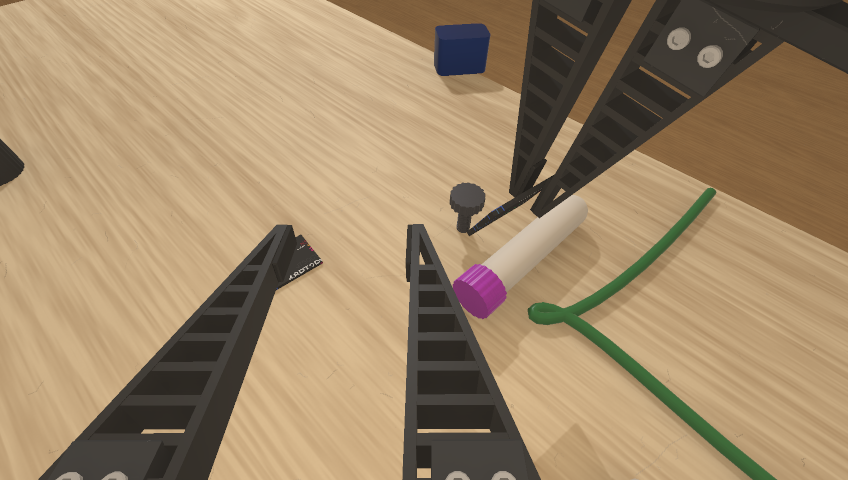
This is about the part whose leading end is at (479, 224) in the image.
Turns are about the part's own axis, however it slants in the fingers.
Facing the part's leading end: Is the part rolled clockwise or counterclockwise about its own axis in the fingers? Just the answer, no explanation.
Clockwise

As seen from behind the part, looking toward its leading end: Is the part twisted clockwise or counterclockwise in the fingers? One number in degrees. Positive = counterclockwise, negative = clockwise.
18

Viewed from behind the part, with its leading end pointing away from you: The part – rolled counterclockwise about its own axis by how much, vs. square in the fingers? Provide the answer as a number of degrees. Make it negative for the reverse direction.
18
